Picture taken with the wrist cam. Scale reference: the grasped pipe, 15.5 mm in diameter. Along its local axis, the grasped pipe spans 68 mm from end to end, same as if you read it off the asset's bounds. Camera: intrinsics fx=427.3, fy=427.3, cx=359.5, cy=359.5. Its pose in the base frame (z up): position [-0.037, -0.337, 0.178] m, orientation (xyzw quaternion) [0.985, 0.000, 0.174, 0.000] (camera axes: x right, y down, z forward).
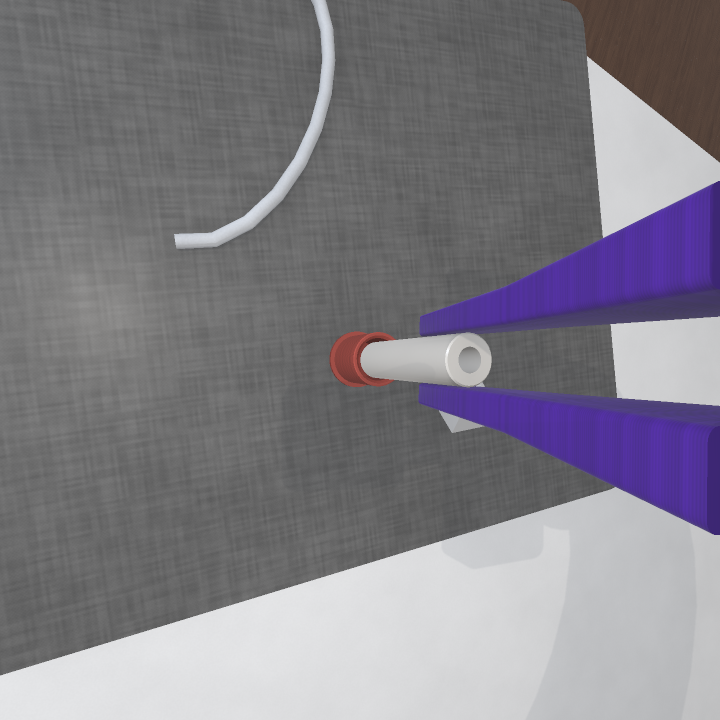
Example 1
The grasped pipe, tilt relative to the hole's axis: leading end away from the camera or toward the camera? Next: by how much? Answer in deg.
0.0 degrees
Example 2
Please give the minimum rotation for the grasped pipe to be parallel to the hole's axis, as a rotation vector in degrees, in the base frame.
[0, 0, 0]
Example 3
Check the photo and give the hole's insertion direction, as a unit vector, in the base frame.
[0.00, 0.00, -1.00]
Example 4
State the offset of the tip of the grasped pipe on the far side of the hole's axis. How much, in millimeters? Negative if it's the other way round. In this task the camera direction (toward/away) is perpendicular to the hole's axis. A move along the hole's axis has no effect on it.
-1
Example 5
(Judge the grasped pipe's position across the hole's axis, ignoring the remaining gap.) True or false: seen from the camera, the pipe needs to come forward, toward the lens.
False
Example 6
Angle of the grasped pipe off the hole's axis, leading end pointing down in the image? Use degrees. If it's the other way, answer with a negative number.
0.0
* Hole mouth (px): (379, 359)
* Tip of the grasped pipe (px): (377, 359)
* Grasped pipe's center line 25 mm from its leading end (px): (402, 359)
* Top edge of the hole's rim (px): (379, 337)
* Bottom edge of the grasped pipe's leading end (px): (377, 377)
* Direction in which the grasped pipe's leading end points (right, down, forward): [-0.34, 0.00, 0.94]
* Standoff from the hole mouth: 0 mm
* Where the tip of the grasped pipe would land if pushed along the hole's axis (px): (377, 359)
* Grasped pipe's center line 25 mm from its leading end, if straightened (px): (402, 359)
